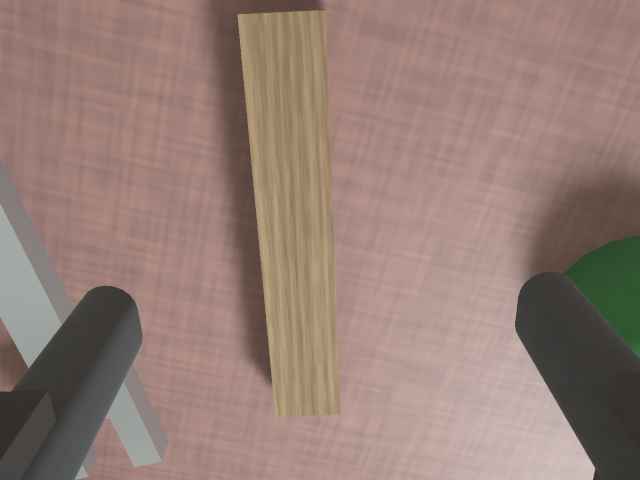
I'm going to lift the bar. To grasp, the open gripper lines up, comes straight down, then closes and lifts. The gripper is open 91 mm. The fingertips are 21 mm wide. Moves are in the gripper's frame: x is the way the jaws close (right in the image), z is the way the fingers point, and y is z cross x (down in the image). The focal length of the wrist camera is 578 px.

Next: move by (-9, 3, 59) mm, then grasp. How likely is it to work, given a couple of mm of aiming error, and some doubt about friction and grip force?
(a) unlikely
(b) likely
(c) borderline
b

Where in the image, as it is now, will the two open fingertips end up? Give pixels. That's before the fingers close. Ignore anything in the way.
(164, 237) and (431, 228)
